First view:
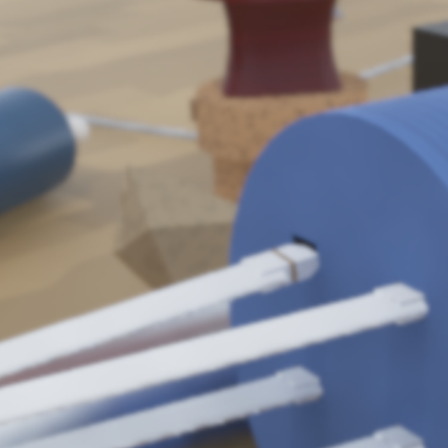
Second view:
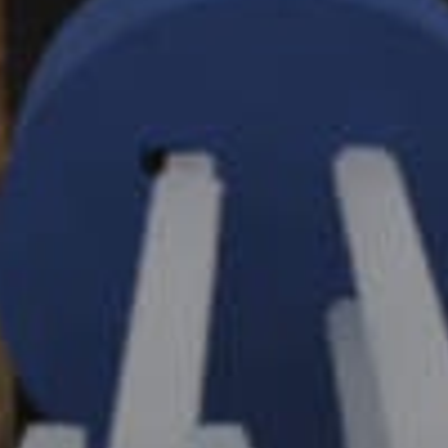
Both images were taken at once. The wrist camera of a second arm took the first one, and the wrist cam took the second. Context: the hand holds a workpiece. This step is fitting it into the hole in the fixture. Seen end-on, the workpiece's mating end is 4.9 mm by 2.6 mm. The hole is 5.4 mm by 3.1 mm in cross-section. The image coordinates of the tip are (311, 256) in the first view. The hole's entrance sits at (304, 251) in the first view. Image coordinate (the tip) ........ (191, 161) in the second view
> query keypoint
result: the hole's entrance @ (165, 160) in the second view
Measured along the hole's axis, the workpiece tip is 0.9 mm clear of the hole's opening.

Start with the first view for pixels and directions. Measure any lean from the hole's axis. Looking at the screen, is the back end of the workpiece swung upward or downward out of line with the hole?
downward

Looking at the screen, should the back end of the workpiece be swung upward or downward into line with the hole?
upward

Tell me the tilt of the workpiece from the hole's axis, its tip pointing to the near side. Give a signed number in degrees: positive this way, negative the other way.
5

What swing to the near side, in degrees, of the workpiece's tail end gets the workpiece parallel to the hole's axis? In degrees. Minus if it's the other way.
5

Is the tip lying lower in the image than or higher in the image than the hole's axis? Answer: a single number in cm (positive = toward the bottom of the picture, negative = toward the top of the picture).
0.1

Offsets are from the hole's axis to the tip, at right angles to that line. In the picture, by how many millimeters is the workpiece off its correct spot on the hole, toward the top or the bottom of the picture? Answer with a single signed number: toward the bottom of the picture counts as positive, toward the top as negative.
+1 mm

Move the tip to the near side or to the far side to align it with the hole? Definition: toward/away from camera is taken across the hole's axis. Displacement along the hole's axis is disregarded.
Far side

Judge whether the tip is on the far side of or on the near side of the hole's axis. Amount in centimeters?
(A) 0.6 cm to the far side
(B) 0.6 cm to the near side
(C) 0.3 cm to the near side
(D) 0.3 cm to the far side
C

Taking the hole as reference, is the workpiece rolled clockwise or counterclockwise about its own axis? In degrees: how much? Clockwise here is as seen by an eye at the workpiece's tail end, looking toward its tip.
2° clockwise
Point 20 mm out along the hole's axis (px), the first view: (162, 285)
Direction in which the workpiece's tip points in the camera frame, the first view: [0.91, -0.31, 0.27]
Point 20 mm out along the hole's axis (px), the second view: (161, 227)
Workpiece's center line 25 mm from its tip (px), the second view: (176, 272)
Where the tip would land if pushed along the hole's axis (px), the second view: (191, 158)
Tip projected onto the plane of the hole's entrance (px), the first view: (317, 255)
